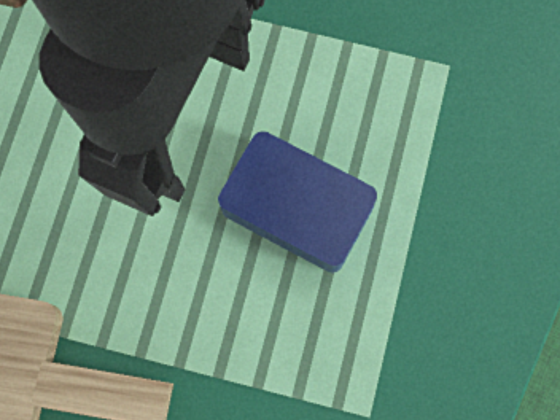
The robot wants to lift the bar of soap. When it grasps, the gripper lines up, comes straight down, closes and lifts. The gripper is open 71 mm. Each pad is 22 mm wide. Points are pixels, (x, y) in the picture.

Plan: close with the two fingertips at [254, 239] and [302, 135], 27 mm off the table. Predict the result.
The fingers miss it, and close on air.
